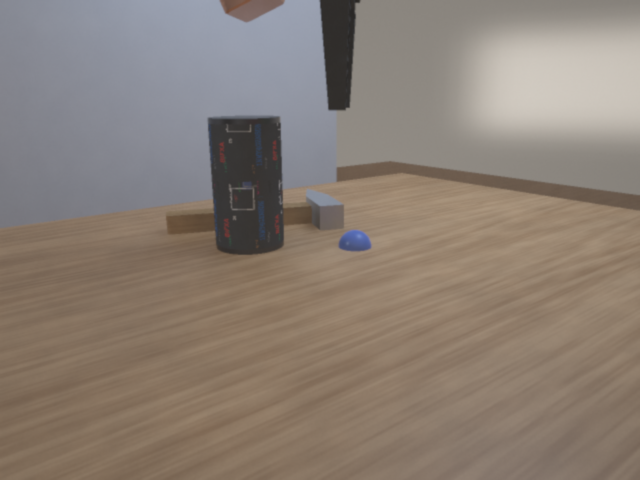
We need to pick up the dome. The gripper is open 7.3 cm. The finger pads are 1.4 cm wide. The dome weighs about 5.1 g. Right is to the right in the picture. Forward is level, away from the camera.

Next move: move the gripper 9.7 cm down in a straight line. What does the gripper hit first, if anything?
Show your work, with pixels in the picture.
Path of the gripper's tip: (340, 109) to (339, 217)
Height above the table: 12.9 cm to 3.2 cm
After 8.2 cm, the body of the gripper hits the can at (236, 119).
Answer: The can
